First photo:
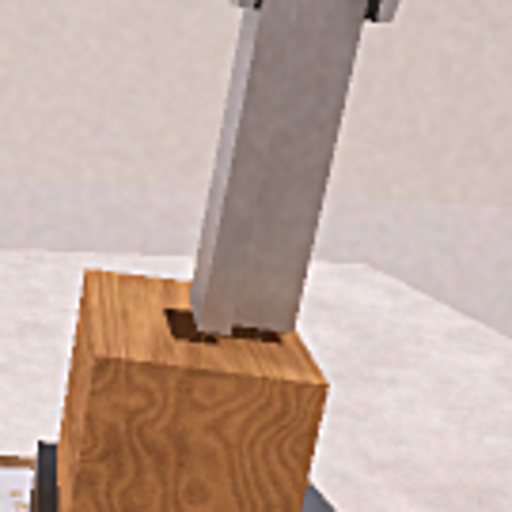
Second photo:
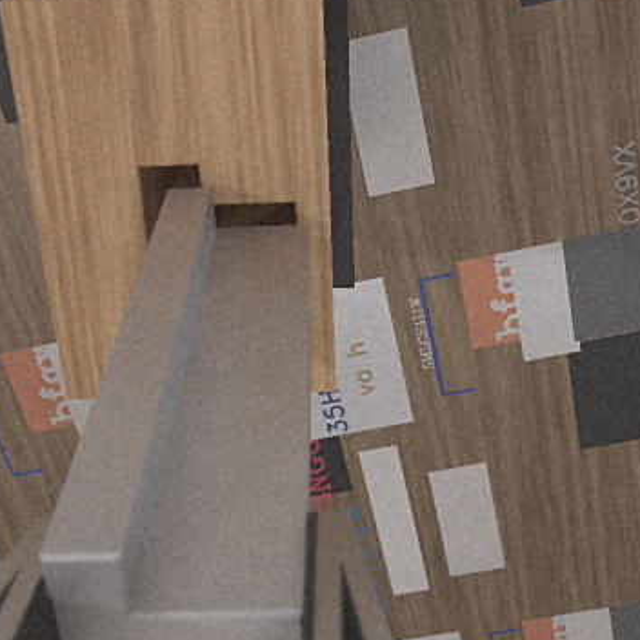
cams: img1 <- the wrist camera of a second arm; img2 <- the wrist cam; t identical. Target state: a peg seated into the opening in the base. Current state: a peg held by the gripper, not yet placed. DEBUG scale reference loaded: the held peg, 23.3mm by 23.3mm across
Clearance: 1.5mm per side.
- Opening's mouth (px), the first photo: (222, 329)
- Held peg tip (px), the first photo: (241, 322)
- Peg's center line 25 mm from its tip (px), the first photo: (262, 222)
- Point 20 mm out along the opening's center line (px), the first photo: (238, 249)
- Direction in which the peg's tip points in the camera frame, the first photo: [-0.11, 0.92, 0.37]
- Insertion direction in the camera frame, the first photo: [-0.11, 0.94, 0.33]
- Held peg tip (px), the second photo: (243, 248)
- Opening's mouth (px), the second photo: (221, 236)
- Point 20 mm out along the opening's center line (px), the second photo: (210, 287)
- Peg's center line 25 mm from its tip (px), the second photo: (231, 322)
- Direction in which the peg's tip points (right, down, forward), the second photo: [0.01, -0.46, 0.89]
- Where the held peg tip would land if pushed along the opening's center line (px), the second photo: (244, 242)
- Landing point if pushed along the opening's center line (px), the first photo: (239, 332)

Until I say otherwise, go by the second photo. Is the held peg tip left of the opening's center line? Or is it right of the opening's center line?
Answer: Right

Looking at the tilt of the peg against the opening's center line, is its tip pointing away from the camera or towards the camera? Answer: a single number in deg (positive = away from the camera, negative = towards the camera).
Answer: -2

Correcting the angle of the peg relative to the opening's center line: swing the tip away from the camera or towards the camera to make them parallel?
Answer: Away

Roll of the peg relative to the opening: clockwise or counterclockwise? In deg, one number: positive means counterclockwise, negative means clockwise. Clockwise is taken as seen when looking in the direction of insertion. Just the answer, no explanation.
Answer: 0

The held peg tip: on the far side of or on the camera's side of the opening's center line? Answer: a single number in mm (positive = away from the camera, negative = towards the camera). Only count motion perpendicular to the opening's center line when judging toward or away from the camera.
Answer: 0.3

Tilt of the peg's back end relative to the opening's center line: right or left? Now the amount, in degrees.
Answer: 1° right

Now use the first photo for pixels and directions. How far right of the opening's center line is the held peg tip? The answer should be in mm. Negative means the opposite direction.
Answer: 4.0

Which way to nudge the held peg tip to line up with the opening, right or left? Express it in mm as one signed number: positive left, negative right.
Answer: 4.0
